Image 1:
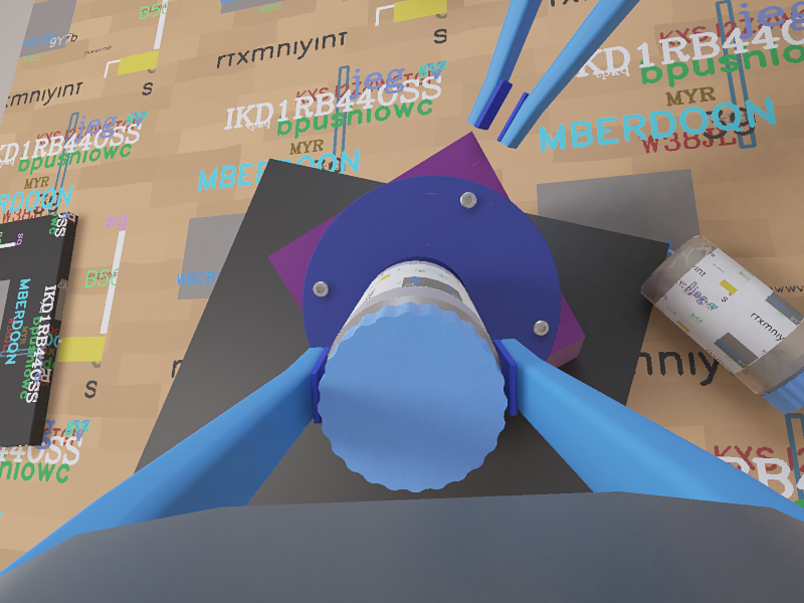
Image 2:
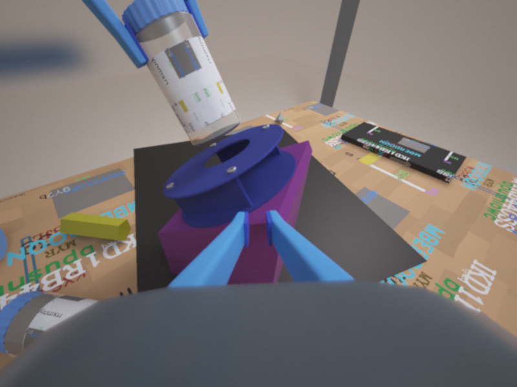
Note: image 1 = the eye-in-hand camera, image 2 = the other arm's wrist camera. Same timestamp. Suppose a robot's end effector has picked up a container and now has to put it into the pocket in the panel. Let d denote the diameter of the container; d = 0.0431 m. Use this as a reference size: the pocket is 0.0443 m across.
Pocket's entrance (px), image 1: [417, 308]
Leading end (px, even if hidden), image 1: [416, 315]
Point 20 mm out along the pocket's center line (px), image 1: [418, 318]
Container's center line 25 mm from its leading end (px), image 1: [415, 331]
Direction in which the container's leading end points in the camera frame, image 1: [0.04, -0.19, 0.98]
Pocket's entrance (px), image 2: [226, 152]
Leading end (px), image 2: [217, 134]
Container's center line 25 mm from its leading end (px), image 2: [202, 104]
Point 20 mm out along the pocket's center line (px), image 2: [214, 130]
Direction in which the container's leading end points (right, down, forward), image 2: [0.41, 0.81, 0.42]
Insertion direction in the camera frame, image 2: [0.43, 0.79, 0.44]
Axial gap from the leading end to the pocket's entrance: 16.6 mm
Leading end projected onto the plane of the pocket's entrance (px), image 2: [227, 151]
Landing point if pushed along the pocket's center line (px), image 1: [415, 307]
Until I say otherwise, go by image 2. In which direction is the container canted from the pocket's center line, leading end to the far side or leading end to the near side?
Near side
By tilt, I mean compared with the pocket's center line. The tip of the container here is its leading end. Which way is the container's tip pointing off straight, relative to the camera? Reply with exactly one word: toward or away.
toward
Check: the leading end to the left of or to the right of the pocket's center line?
Right
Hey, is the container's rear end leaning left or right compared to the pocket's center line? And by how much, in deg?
1 deg right
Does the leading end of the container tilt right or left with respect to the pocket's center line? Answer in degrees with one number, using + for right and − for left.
-1
